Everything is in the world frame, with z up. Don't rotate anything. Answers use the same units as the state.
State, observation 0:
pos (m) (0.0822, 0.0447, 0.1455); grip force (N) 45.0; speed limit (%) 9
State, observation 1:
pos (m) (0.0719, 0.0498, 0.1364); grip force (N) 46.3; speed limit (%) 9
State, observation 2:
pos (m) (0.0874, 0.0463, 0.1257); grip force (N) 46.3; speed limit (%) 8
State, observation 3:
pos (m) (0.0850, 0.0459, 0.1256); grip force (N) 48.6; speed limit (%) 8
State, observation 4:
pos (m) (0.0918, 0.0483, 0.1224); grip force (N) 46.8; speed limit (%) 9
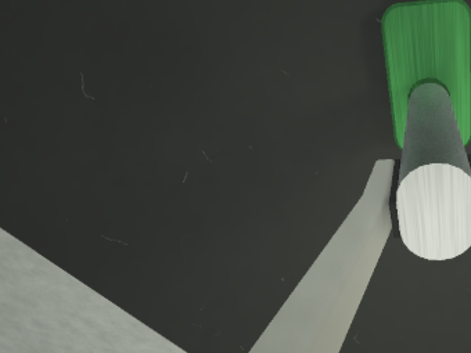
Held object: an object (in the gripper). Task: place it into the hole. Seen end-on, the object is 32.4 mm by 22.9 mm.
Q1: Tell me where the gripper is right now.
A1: (0.0918, 0.0483, 0.1224)
